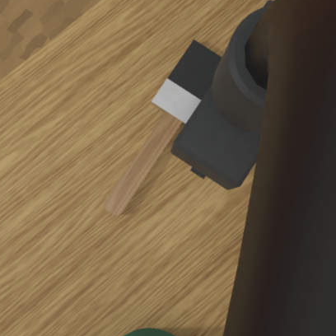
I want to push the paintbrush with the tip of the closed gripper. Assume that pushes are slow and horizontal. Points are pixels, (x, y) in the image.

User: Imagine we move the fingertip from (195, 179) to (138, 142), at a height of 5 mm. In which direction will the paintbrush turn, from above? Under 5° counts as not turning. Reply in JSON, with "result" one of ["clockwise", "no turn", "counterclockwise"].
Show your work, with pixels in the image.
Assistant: In the image, it goes mostly left.
The center of mass is at (174, 115).
The push's line passes below the center of mass.
Pushing left, below the center of mass, turns it clockwise.
Answer: {"result": "clockwise"}
